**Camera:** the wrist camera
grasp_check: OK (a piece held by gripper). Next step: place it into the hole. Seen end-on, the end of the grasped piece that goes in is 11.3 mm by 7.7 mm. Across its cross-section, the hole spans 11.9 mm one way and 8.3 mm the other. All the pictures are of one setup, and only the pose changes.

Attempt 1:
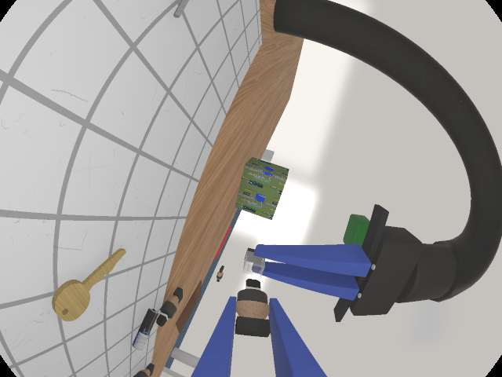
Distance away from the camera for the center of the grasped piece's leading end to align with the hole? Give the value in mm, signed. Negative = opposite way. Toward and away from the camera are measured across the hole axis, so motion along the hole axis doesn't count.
-1.5

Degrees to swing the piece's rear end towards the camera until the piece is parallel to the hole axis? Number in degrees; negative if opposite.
0

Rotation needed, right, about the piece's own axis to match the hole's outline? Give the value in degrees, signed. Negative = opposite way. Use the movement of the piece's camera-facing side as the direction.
3
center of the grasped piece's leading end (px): (252, 281)

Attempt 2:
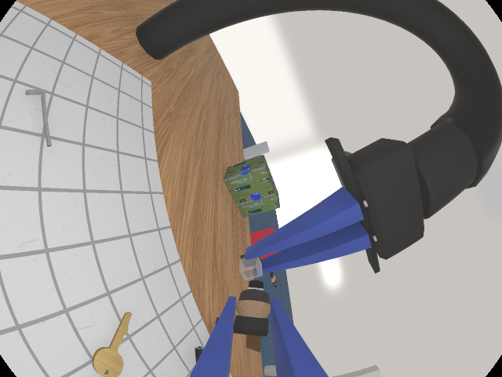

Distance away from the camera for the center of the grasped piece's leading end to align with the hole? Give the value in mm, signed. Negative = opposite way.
-1.0

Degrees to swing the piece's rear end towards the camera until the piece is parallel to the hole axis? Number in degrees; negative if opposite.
-3

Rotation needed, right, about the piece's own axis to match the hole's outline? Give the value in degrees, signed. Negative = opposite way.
-25
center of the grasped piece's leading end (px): (256, 282)

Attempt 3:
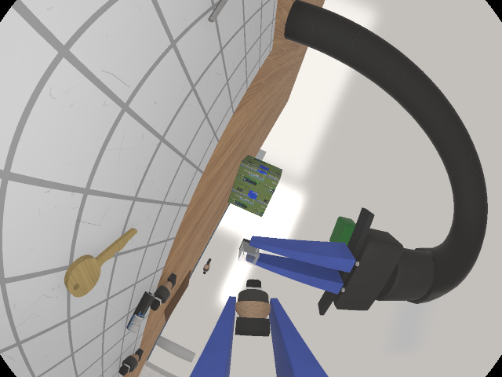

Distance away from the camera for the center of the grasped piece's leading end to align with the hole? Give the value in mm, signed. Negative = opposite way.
-2.3

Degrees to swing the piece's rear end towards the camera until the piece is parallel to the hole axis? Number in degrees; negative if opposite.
-1

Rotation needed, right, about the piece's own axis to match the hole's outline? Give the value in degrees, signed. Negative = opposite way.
17
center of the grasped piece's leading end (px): (253, 281)

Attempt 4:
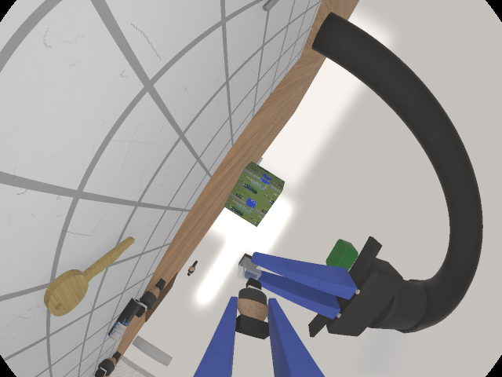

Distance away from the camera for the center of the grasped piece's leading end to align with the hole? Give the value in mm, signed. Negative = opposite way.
4.4

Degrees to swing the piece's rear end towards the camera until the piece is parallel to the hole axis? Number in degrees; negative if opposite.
2

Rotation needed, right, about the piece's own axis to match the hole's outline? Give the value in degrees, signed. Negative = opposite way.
-2
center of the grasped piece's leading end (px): (253, 281)

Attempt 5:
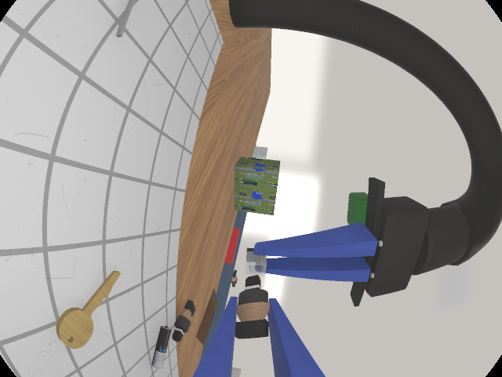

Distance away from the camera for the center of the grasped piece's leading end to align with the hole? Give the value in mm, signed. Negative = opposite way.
-0.5

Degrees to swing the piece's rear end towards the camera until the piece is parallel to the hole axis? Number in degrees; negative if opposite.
11

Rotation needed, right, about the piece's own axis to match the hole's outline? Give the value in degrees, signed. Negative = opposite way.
25
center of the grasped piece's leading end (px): (254, 277)

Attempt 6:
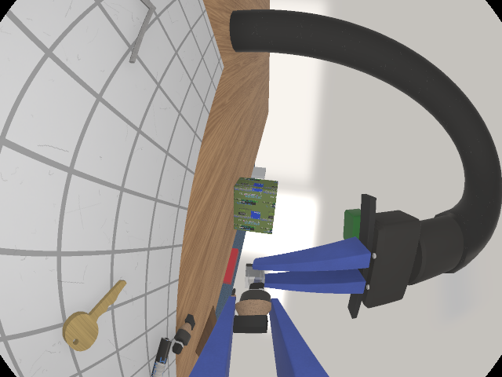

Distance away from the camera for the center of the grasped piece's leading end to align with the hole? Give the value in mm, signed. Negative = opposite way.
4.8

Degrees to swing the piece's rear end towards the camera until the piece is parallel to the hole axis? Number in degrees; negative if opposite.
-3

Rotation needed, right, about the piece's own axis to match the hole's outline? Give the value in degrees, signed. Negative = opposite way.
13
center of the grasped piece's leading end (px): (258, 285)

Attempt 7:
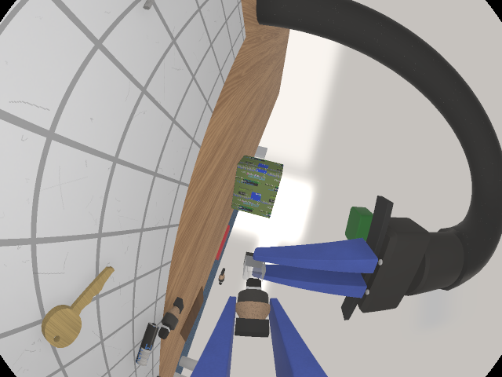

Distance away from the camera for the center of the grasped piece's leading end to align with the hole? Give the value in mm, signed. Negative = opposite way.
-2.7

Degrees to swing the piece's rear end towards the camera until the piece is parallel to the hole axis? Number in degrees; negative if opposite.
2

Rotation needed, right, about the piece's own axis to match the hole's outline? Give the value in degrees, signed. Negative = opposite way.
7
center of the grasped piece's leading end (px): (253, 280)

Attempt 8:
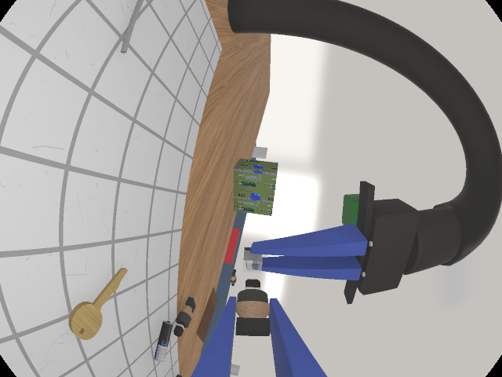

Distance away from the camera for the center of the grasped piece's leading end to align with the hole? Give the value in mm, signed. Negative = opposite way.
0.0

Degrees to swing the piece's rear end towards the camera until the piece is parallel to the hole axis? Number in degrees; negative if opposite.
0

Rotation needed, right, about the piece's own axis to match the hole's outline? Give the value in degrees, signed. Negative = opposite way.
0
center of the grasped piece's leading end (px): (252, 281)
